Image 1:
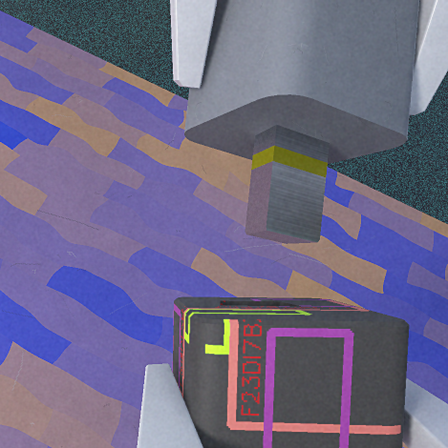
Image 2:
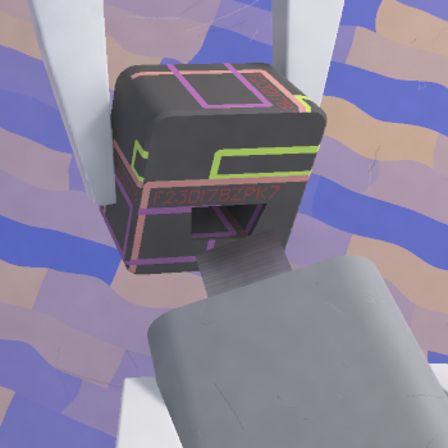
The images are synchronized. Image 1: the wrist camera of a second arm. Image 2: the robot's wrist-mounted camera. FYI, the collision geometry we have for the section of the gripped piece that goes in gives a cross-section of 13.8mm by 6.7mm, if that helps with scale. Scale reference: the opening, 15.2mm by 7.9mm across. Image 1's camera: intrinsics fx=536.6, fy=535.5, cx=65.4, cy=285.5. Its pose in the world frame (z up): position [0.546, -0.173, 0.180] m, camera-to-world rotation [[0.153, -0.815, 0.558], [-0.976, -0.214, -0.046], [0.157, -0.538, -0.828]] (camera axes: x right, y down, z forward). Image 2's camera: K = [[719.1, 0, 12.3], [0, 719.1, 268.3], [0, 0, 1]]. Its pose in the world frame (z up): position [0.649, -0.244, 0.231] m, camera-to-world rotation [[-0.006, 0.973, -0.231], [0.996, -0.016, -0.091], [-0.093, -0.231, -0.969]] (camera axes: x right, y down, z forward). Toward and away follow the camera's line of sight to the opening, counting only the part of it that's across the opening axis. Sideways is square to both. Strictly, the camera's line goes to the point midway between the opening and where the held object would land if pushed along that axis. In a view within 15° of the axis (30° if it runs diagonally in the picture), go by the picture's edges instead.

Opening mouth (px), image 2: [225, 222]
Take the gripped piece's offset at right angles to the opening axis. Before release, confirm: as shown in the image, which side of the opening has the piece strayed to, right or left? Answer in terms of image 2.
Left
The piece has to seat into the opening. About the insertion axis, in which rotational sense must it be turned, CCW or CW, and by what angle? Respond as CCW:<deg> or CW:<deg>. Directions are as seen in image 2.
CW:29
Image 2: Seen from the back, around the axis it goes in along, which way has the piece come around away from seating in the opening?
Counterclockwise
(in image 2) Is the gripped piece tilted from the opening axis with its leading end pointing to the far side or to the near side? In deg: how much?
3° to the near side
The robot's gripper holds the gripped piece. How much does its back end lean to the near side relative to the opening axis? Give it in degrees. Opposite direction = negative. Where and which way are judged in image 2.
-3
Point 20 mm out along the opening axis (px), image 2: [270, 287]
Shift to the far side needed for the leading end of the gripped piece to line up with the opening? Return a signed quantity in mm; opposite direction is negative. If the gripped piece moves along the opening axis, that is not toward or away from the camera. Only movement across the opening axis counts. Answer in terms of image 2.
4.1
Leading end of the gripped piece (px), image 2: [238, 252]
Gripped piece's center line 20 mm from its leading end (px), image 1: [289, 136]
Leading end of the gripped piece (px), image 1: [279, 237]
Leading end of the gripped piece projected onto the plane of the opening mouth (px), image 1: [277, 305]
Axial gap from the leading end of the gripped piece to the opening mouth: 13.0 mm
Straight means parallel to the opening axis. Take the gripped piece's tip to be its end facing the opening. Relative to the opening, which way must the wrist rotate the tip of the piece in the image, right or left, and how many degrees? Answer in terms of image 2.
Left, 10 degrees
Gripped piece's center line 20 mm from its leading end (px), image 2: [270, 342]
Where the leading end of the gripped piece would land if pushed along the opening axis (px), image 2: [210, 212]
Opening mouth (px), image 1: [255, 303]
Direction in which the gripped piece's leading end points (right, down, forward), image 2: [-0.04, -0.72, 0.70]
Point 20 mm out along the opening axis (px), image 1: [258, 202]
